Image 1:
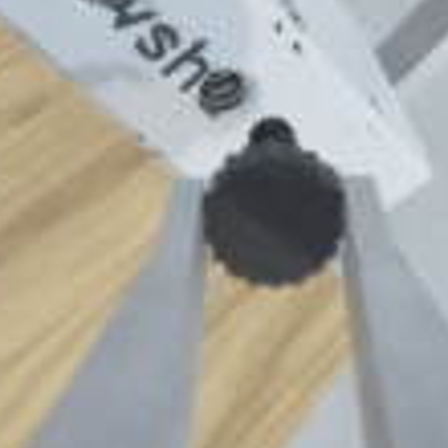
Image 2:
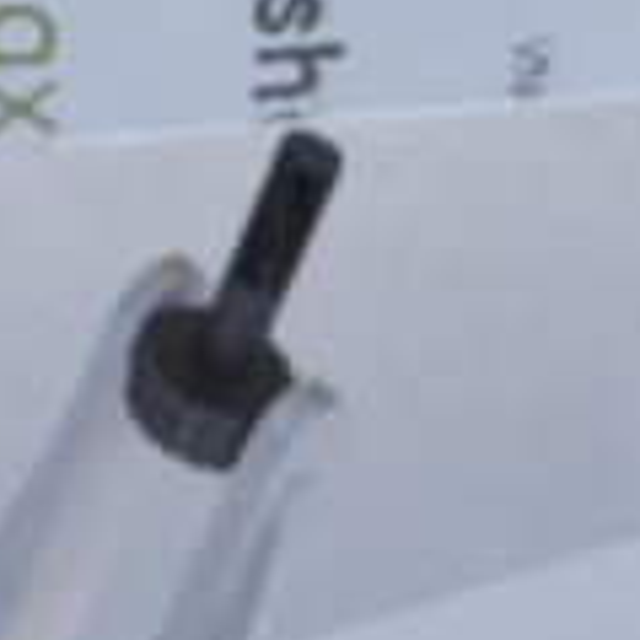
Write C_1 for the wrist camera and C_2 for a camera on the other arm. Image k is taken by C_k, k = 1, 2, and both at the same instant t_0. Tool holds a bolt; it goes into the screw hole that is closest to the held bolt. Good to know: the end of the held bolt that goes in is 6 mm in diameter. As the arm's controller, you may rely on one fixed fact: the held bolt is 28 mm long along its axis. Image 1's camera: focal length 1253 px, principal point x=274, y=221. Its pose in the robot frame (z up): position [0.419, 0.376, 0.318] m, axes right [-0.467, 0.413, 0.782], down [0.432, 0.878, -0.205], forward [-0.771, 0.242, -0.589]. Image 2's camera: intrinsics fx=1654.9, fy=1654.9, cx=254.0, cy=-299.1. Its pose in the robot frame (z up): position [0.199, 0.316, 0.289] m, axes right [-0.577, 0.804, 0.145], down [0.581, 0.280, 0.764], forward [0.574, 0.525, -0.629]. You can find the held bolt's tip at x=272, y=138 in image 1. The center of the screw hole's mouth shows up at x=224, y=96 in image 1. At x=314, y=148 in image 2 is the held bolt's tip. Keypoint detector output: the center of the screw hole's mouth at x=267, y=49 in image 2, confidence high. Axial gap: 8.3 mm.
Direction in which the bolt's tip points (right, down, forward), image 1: [-0.01, -0.37, 0.93]
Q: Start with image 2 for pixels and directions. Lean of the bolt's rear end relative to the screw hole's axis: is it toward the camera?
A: Yes
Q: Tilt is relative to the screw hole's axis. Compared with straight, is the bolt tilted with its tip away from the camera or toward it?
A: It's tilted with its tip away from the camera.
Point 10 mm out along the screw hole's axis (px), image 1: x=238, y=142
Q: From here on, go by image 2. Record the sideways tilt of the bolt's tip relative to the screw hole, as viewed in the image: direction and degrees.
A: Right, 19.3°
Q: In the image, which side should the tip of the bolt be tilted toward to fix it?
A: Left
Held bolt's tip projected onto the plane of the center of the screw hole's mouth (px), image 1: x=260, y=101
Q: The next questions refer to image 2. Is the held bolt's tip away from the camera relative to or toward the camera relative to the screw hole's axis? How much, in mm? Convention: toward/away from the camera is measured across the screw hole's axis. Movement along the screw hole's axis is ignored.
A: Toward, 2.0 mm
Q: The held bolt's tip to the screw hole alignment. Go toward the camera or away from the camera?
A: Away
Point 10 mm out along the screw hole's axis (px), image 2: x=264, y=148
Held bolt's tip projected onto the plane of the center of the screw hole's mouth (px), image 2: x=317, y=65
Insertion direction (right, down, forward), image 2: [0.02, -0.93, -0.38]
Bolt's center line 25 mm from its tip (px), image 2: x=211, y=383
